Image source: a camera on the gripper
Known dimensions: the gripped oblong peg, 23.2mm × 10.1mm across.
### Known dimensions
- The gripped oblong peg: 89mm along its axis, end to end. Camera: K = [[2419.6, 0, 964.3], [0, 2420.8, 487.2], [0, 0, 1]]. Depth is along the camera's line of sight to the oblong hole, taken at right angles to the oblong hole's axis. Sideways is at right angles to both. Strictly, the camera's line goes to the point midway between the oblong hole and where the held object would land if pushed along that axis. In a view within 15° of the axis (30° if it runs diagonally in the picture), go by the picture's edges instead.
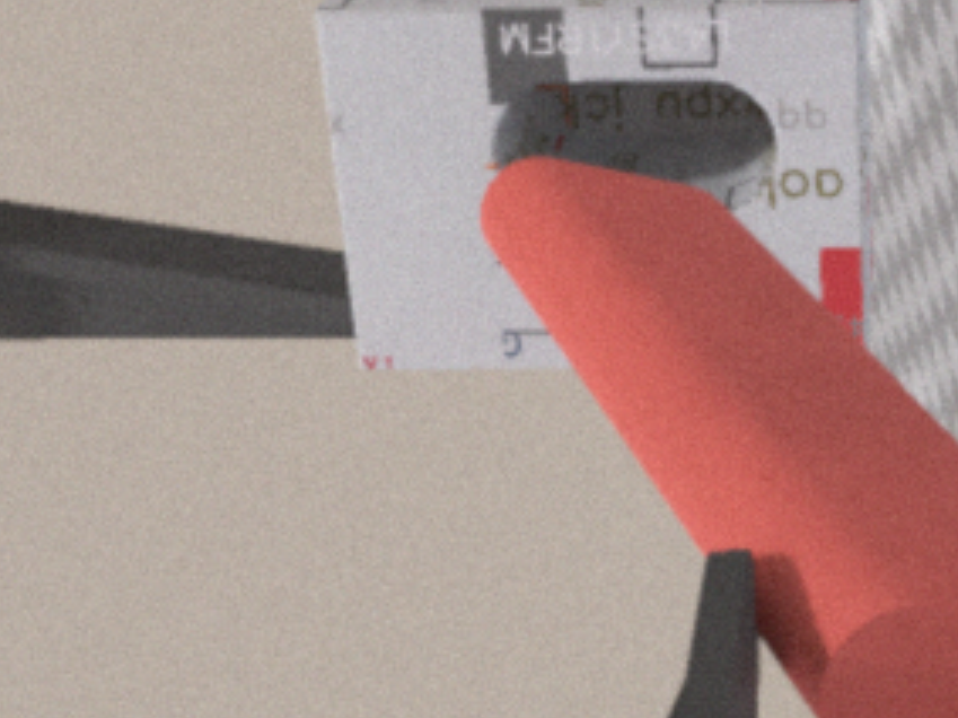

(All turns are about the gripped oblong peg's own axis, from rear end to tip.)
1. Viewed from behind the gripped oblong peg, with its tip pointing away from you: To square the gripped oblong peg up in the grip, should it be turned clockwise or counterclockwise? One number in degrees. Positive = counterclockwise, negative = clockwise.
19
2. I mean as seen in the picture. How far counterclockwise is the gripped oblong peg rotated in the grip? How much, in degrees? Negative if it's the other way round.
-19
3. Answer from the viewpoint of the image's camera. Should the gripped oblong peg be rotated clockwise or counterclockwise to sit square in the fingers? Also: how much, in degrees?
19° counterclockwise
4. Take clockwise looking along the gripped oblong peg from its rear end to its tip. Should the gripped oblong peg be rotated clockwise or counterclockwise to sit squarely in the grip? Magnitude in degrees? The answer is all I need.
19° counterclockwise
